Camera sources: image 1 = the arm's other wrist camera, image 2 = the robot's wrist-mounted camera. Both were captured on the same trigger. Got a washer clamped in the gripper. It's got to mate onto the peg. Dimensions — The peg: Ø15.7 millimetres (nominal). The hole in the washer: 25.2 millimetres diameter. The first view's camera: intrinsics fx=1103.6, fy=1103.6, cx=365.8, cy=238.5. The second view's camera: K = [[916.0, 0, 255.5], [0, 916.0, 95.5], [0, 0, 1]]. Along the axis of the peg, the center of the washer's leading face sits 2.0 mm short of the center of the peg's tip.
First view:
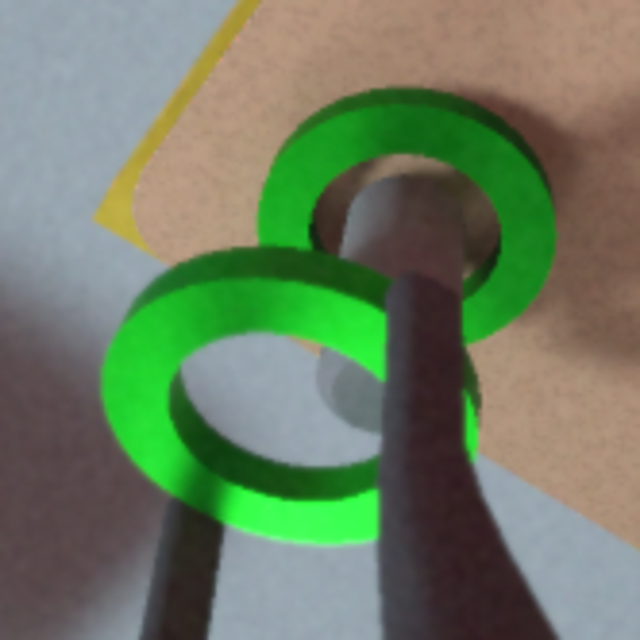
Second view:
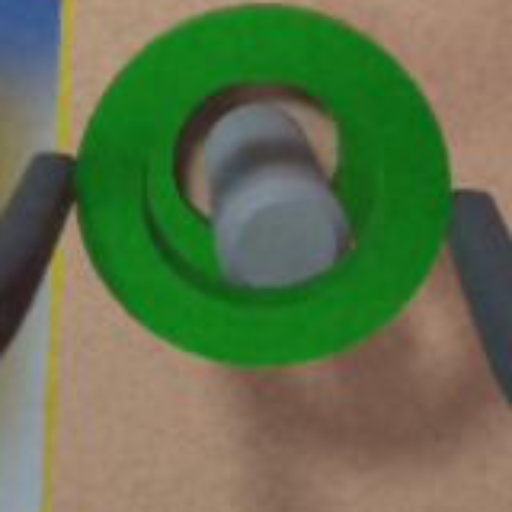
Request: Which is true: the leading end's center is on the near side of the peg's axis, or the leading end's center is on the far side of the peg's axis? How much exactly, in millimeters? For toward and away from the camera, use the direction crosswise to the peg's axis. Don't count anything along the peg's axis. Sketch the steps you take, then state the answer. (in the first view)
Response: The first view: leading end at (297, 387), peg at (385, 395)
The second view: leading end at (262, 180), peg at (285, 248)
Let g be the gap along the axis, d the offset away from the first view's camera, and s the offset to the right in the first view
s ≈ -9.4 mm
In the first view it looks 0.4 mm out along the axis: 0.68 g + 0.74 d + 0.04 s = 0.4
In the second view it looks -0.2 mm across the axis (right is positive): -0.99 d + 0.11 s = -0.2
Solving: g = 2.1 mm, d = -0.8 mm
Answer: Near side, 0.8 mm
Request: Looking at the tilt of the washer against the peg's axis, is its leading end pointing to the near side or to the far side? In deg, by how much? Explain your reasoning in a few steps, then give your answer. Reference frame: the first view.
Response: Leading end at (297, 387)
10 mm back along its center line: (276, 461)
If it were straight, that would be at (281, 456)
The difference has a component of 6.0 px to the far side
At about 7.16 px/mm, that's 6.0 / 7.16 = 0.8 mm
Its tail end leans asin(0.8 / 10) = 5° that way, so its leading end points to the near side
Answer: Near side, 5 degrees
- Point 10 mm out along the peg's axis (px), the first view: (377, 463)
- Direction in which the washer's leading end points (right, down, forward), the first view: [0.15, -0.62, 0.77]
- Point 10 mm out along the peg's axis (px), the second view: (297, 289)
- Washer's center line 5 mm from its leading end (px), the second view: (262, 197)
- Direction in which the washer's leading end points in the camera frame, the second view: [0.00, -0.25, 0.97]
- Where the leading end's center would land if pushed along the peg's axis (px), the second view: (260, 174)
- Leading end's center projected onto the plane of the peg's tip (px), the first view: (299, 375)
